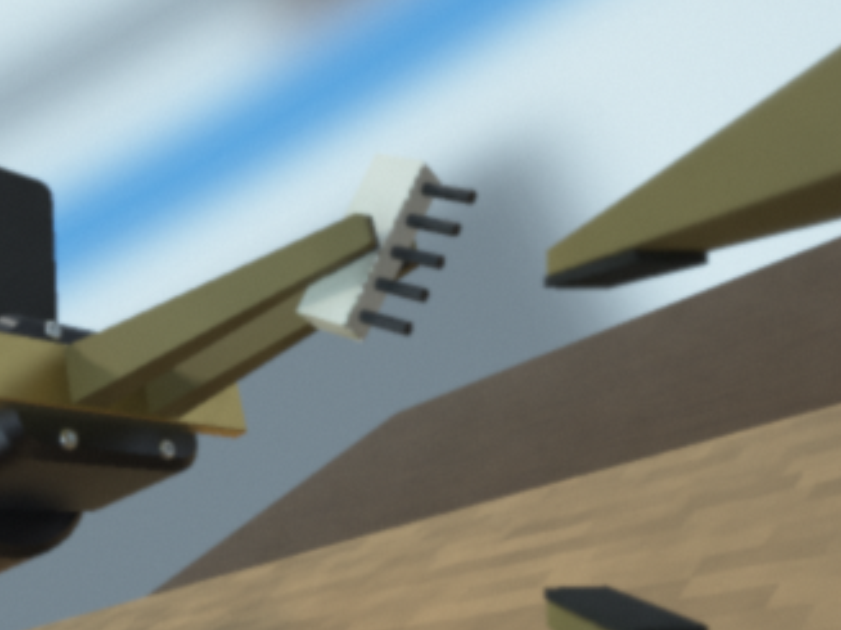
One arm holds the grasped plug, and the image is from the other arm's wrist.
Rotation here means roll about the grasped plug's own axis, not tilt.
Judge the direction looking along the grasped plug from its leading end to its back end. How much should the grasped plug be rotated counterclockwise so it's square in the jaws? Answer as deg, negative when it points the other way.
16

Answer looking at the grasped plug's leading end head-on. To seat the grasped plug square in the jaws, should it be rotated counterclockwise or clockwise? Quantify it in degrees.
counterclockwise, 16°
